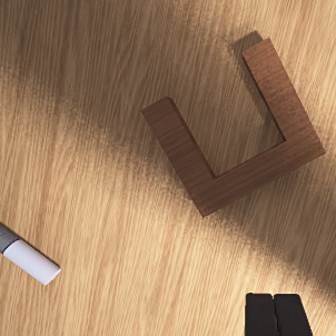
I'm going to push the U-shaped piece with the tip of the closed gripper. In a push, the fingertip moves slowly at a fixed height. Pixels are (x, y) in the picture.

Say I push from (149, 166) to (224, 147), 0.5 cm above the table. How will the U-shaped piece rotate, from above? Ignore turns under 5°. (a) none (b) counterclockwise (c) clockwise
a
